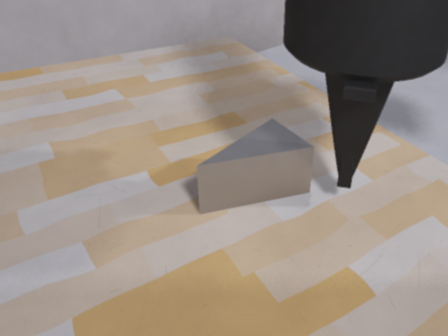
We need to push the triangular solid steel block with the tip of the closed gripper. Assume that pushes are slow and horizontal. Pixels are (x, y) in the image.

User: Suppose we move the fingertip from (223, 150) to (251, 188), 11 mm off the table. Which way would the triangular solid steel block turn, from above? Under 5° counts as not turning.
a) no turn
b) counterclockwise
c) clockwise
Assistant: b
